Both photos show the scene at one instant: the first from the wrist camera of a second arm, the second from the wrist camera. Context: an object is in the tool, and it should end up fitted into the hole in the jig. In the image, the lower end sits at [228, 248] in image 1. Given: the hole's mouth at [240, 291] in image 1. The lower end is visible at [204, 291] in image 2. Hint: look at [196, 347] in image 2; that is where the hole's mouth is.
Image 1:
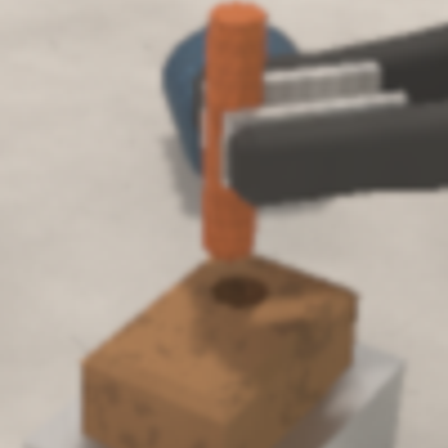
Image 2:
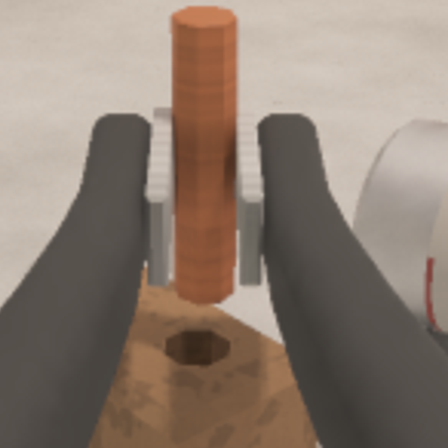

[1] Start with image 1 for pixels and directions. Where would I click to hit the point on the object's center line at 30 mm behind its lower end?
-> [236, 39]
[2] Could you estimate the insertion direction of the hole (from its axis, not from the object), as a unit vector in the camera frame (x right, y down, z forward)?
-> [0.00, 0.84, 0.55]
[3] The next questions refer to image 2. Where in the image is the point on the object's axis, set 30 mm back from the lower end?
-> [204, 47]
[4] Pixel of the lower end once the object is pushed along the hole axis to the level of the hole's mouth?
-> [204, 339]
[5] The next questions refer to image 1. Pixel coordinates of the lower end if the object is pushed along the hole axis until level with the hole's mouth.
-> [226, 289]
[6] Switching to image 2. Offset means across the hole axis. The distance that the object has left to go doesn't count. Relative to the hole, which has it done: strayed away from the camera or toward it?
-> away
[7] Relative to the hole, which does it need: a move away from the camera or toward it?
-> toward
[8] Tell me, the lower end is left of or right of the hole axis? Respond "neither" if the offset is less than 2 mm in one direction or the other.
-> neither
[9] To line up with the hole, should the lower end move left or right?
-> left
